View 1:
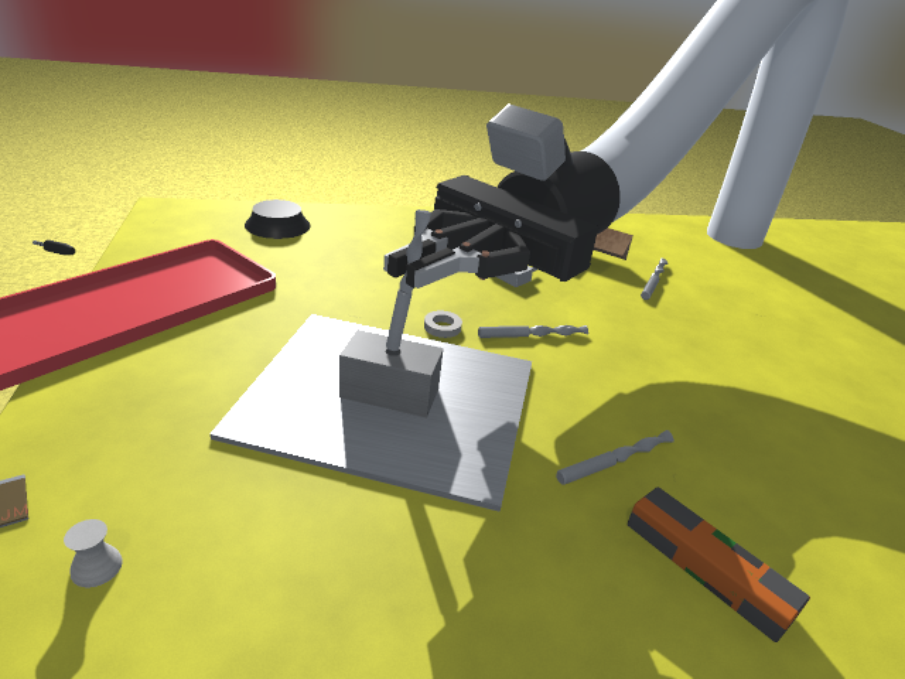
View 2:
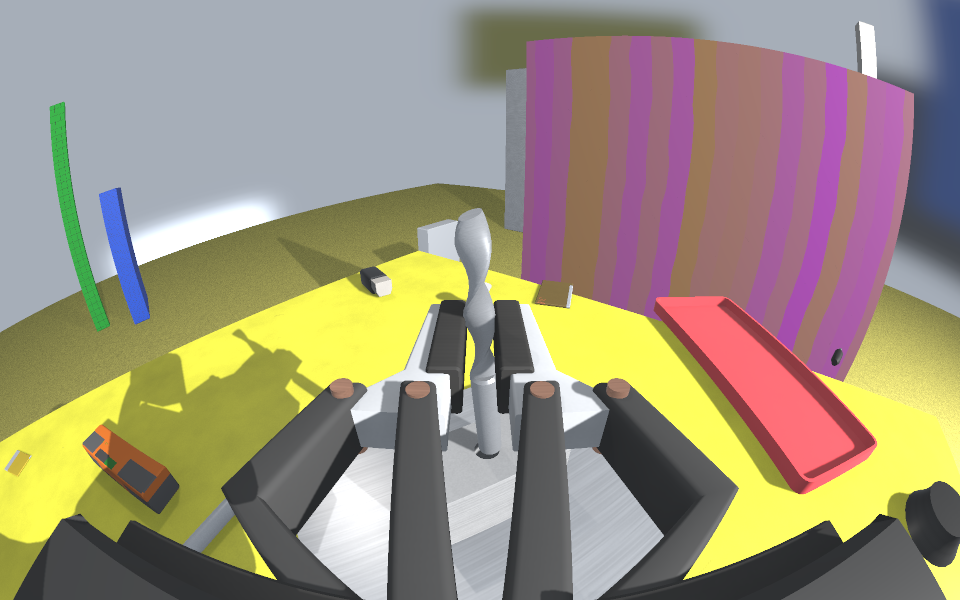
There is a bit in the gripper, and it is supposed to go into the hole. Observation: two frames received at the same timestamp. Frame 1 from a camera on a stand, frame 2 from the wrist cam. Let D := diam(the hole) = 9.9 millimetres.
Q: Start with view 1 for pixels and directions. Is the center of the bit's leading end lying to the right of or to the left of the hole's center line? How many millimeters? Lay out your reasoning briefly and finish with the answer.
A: Leading end at (392, 348), hole at (393, 351)
Gap along the axis ≈ 2.0 mm
Pushed straight in, it lands at (392, 350)
Its miss has a component of 1.3 px to the left
Scale that way ≈ 1.59 px/mm
Offset = 1.3 / 1.59 = 0.8 mm
Answer: Left, 0.8 mm

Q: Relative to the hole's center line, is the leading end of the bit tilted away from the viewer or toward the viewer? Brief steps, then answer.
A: If it were straight, the bit would be seen about 56° from end-on
It's seen about 59° from end-on
Its rear end leans 59 - 56 = 3° away from the viewer, so its leading end points toward the viewer
Answer: Toward

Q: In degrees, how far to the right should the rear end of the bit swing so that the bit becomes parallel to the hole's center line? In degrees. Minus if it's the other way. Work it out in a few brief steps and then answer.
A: Leading end at (392, 348)
50 mm back along its center line: (408, 277)
If it were straight, that would be at (396, 277)
The difference has a component of 11.8 px to the right
At about 1.7 px/mm, that's 11.8 / 1.7 = 6.9 mm
Its rear end leans asin(6.9 / 50) = 8° that way, so its leading end points to the left
Answer: -8

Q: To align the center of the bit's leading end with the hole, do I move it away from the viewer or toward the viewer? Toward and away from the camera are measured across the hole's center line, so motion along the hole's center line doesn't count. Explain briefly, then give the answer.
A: View 1: leading end at (392, 348), hole at (393, 351)
View 2: leading end at (490, 446), hole at (486, 449)
Let g be the gap along the axis, d the offset away from view 1's camera, and s the offset to the right in view 1
s ≈ -0.8 mm
In view 1 it looks 2.1 mm out along the axis: 0.83 g + 0.56 d = 2.1
In view 2 it looks 1.3 mm out along the axis: 0.65 g - 0.53 d - 0.55 s = 1.3
Solving: g = 2.0 mm, d = 0.8 mm
Answer: Toward
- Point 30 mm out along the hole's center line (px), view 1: (395, 310)
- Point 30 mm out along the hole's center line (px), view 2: (487, 392)
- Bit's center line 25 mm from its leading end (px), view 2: (486, 406)
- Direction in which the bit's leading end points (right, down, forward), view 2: [0.07, 0.83, 0.55]
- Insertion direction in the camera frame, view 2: [0.00, 0.90, 0.44]
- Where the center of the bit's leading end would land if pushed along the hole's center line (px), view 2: (489, 449)
